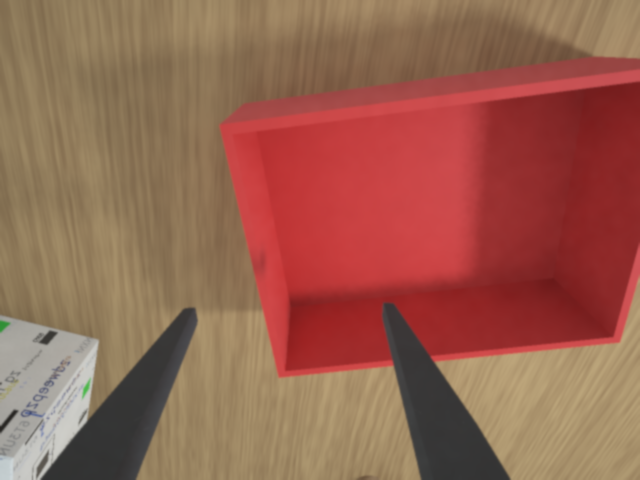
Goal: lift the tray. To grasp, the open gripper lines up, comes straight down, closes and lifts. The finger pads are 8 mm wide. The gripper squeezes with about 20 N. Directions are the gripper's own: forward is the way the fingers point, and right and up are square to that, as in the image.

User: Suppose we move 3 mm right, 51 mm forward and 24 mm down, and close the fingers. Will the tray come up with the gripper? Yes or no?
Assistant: Yes

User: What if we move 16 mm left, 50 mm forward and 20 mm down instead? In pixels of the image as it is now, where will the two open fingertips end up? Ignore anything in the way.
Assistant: [197, 286] and [335, 282]

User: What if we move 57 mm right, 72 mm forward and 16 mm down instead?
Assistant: [334, 256] and [459, 253]
